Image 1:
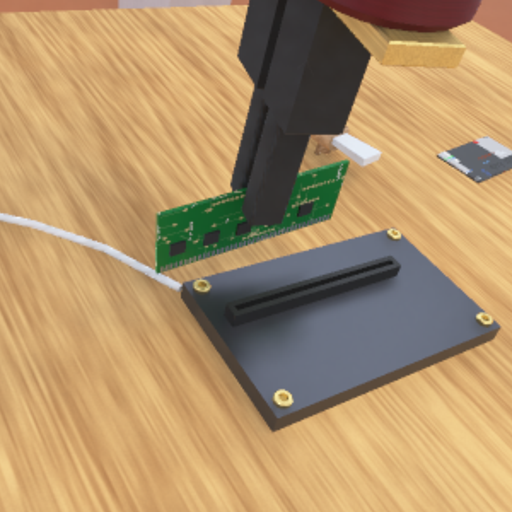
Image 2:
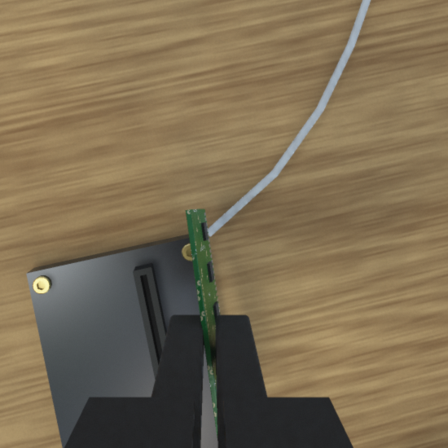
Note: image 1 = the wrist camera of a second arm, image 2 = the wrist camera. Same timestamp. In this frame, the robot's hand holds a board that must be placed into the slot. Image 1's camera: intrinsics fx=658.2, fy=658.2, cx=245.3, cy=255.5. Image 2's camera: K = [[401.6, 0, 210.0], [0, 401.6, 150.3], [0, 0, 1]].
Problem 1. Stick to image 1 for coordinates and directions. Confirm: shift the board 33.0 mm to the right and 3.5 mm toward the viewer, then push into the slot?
Not yet. Swing the board's back end 12 degrees away from the viewer, pivoting on its leading end. Roll it 3 degrees anticlockwise, as seen from its back end. Then make that move, and slide it straight in.
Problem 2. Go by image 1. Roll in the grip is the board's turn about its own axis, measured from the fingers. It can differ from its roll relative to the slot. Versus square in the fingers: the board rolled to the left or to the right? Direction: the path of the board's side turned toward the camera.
right
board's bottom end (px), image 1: (247, 243)
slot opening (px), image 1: (320, 283)
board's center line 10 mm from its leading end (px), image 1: (250, 228)
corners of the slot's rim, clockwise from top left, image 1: (236, 305), (389, 260), (392, 263), (239, 309)
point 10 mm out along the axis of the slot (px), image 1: (326, 264)
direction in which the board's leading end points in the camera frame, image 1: [-0.12, 0.61, 0.78]
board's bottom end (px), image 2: (218, 315)
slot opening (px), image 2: (164, 377)
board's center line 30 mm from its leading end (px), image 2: (208, 341)
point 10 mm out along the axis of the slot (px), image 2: (162, 392)
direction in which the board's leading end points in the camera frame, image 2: [0.12, 0.14, 0.98]
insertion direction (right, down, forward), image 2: [-0.06, 0.01, 1.00]
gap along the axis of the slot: 6.3 mm
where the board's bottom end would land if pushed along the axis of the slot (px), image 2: (217, 308)
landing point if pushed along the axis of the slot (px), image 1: (244, 255)
